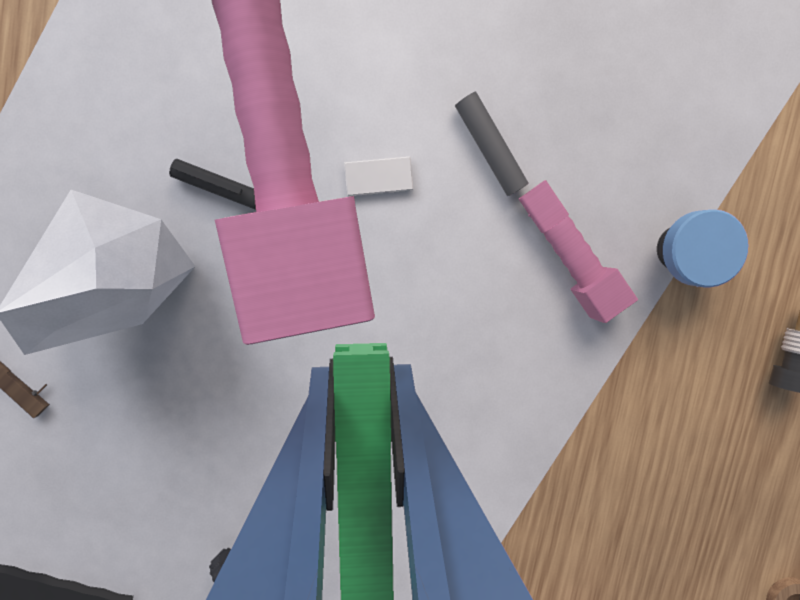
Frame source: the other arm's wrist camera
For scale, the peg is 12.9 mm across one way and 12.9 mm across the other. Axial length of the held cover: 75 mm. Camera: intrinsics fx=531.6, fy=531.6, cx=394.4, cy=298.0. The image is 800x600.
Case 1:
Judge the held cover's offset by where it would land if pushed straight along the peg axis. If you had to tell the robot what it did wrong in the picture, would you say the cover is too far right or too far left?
I'd say it's too far left.
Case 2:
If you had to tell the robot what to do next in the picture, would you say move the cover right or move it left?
I'd say move it right.
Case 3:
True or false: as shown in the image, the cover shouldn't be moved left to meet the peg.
True
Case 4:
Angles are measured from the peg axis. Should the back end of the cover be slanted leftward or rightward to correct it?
It should be slanted rightward.
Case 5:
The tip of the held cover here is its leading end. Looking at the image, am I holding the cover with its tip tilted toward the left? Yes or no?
No
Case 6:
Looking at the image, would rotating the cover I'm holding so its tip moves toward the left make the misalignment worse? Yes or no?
No
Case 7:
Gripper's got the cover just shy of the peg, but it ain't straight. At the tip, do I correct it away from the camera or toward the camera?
Toward
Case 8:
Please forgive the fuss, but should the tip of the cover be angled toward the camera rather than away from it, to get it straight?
Yes
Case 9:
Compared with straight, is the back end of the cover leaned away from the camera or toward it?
Toward the camera
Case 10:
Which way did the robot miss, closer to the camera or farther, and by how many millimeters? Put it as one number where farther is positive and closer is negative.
-36.5 mm
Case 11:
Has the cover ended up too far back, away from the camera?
No
